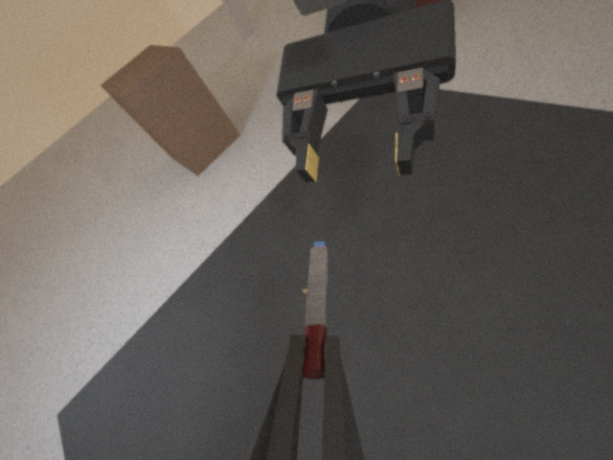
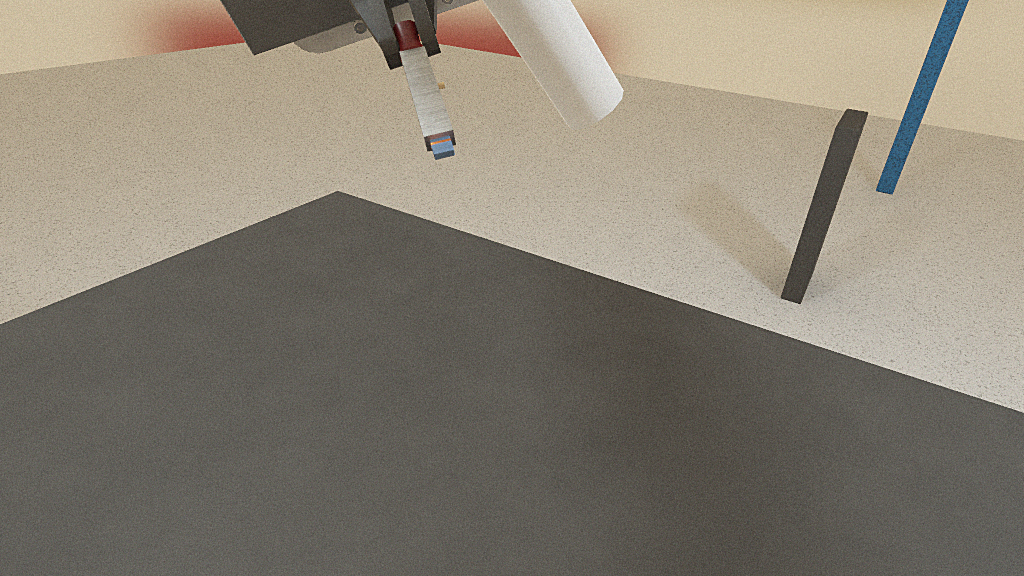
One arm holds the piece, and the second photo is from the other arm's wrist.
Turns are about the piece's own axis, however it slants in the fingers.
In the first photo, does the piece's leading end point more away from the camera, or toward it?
away

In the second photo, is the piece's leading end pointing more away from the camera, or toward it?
toward
